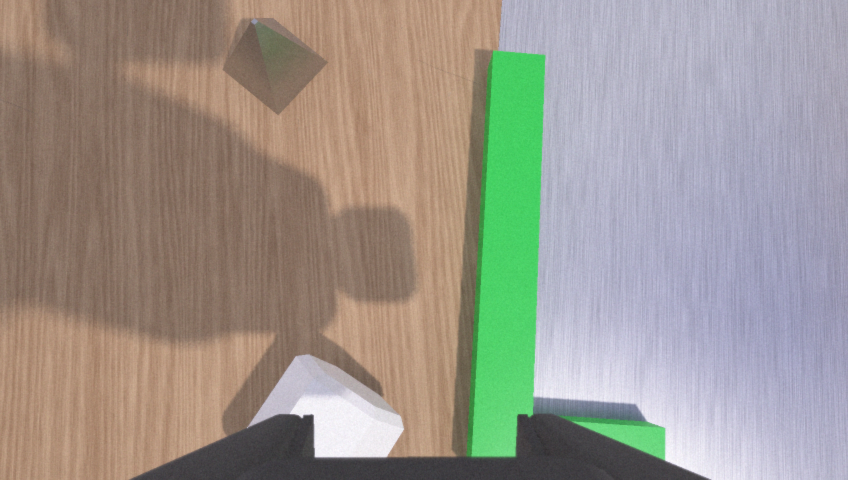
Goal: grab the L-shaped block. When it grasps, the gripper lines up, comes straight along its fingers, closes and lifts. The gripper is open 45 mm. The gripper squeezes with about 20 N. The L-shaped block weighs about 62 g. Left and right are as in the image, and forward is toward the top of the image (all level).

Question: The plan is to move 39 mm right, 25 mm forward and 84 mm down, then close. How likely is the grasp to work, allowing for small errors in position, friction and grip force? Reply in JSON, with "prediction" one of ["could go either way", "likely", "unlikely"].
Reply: {"prediction": "likely"}

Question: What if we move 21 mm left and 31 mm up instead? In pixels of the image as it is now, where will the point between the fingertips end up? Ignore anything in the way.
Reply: (290, 468)

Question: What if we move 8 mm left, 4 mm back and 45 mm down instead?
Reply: (385, 422)

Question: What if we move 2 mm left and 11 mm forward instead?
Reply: (405, 385)

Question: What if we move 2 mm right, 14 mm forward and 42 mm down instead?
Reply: (420, 362)

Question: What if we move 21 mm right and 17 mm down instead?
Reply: (497, 422)

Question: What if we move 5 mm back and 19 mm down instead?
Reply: (414, 441)

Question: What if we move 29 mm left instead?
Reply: (287, 435)
